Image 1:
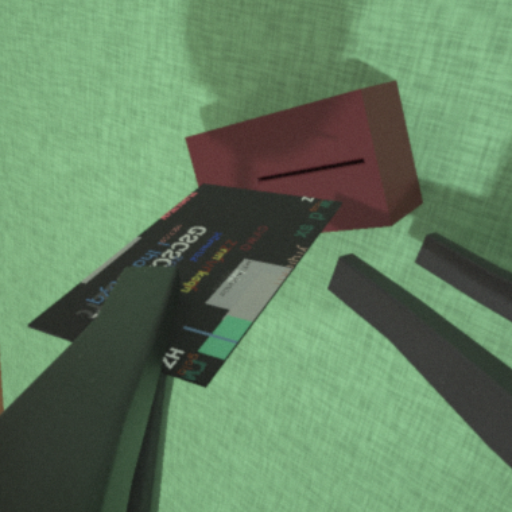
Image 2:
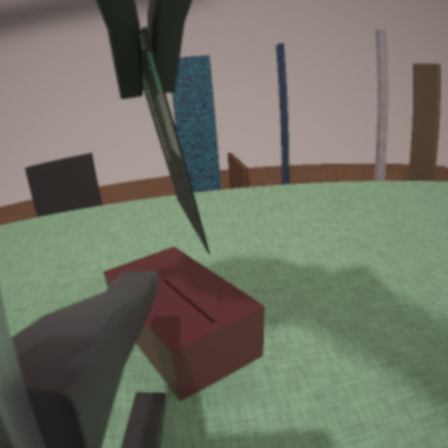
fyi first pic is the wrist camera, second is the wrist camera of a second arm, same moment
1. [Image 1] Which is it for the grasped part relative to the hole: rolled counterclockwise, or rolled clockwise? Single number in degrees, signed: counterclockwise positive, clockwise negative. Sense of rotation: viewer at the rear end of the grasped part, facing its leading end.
-17

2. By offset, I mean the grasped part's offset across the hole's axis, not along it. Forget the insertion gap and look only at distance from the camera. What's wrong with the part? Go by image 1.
Too close to the camera.

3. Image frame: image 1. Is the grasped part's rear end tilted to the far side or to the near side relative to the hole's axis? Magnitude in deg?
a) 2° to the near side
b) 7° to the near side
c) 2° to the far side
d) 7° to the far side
a

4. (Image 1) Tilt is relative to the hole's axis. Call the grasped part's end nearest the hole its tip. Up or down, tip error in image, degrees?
Up 13°

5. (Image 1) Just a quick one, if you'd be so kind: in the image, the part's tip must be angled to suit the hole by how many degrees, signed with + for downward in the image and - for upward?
+13°
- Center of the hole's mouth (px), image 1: (306, 171)
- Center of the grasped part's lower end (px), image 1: (268, 192)
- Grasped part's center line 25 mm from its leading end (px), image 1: (234, 227)
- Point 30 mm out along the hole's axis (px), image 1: (266, 187)
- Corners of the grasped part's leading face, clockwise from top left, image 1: (206, 183), (338, 200), (338, 203), (207, 185)
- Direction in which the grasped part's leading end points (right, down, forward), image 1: [0.47, -0.46, 0.75]
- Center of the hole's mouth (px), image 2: (186, 298)
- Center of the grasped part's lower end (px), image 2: (191, 223)
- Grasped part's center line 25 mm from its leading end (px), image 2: (177, 174)
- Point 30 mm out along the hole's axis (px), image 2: (179, 249)
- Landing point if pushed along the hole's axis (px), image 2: (201, 308)
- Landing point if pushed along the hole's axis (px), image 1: (333, 164)

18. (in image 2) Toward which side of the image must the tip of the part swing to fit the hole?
Left

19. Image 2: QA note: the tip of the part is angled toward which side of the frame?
Right
